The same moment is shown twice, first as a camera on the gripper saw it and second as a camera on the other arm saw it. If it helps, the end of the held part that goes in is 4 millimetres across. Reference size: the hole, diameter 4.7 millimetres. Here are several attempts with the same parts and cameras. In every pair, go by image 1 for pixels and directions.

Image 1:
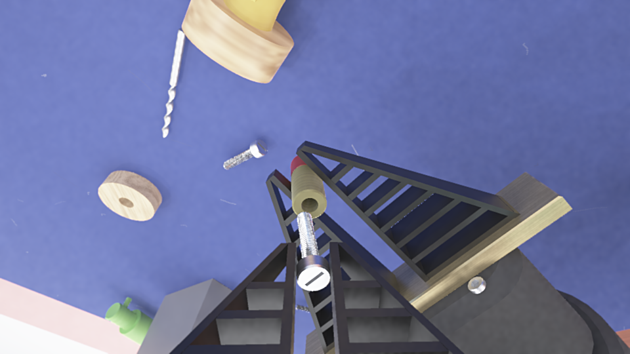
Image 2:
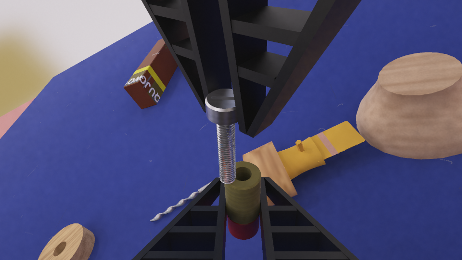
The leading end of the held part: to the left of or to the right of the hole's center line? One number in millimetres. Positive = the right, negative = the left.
-1.8
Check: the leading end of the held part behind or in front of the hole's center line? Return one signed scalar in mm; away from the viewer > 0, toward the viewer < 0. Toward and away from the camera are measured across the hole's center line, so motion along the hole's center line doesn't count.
3.6
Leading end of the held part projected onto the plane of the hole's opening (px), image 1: (304, 216)

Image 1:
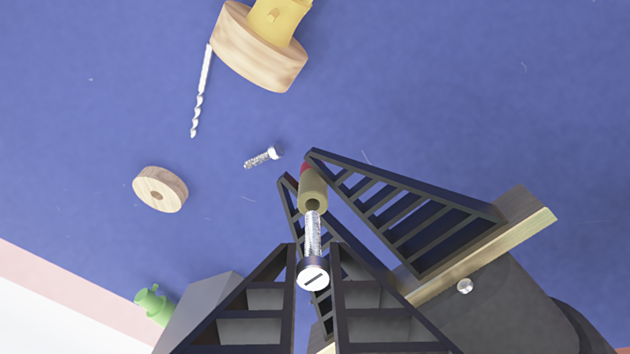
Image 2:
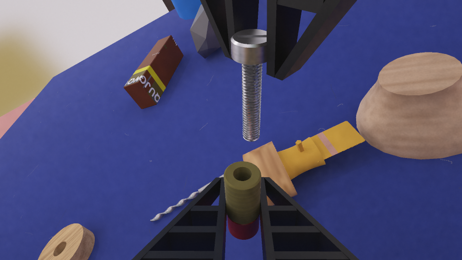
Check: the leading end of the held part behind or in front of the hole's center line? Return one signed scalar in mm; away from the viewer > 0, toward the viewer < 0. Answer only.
-3.1
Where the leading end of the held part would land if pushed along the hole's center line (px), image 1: (312, 196)

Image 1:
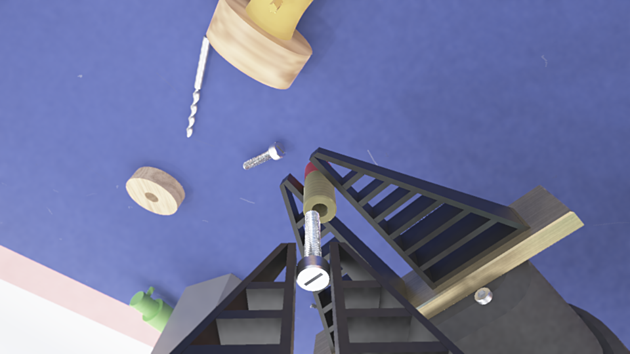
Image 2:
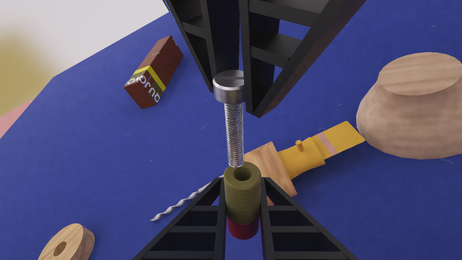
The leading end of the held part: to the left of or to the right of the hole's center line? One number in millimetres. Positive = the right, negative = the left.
-2.1
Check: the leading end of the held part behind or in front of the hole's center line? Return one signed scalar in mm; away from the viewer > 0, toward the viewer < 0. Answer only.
0.0
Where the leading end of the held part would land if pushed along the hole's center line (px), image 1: (312, 210)
